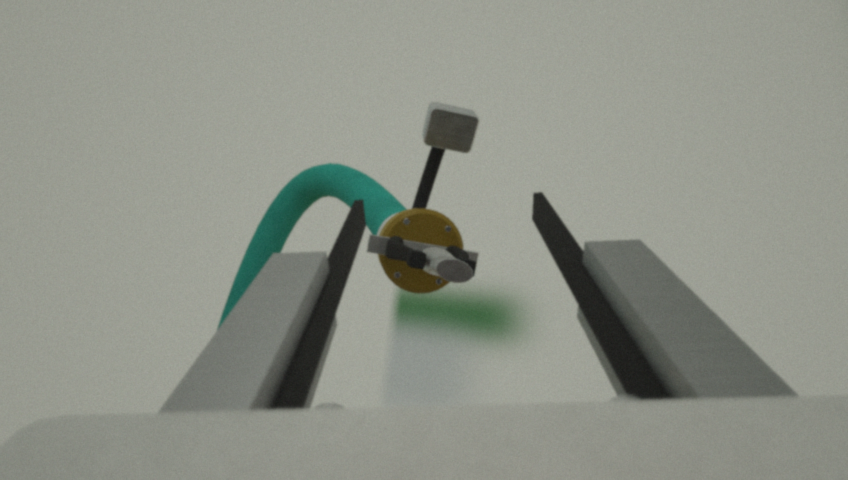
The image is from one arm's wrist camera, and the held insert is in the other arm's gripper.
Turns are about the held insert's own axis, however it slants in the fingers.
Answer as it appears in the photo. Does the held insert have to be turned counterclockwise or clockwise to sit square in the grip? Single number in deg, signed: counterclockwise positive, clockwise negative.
4.9
